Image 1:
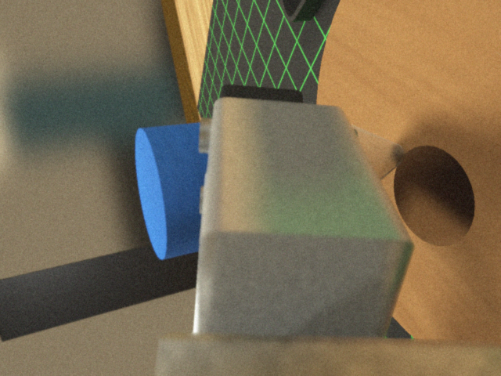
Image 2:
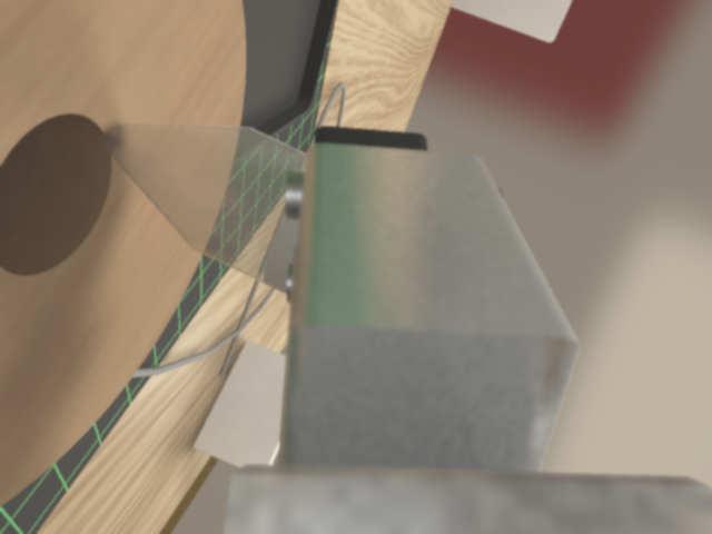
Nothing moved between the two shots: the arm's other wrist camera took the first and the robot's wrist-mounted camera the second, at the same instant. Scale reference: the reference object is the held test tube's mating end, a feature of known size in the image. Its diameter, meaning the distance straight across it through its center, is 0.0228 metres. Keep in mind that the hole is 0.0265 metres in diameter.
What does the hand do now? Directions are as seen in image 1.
Swing the held test tube's rear end 5° away from the camera, pivoting on its tip. Move the held test tube 12.9 mm down in the image and 7.6 mm toward the camera. Then slide it straight in.
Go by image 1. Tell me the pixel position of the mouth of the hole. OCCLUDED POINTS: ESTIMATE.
x=429, y=196
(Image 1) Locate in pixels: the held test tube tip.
x=396, y=154
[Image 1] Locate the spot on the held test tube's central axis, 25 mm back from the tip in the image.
x=322, y=166
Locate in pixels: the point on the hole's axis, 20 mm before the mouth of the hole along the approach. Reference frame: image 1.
x=365, y=212
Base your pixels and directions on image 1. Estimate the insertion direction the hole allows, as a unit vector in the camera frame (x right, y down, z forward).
[0.93, -0.19, 0.33]
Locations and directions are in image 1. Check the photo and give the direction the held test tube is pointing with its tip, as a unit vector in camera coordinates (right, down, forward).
[0.90, -0.16, 0.40]
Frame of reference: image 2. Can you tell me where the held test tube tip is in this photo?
x=116, y=138
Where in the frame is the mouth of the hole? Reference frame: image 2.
x=56, y=196
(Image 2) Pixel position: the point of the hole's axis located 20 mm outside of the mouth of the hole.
x=173, y=244
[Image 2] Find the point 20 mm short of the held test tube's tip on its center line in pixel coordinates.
x=221, y=188
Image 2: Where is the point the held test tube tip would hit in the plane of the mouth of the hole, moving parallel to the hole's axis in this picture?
x=114, y=137
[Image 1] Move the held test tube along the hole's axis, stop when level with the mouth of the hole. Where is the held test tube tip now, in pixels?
x=397, y=153
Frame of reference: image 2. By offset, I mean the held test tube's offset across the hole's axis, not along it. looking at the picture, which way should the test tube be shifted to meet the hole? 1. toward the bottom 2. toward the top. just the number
1
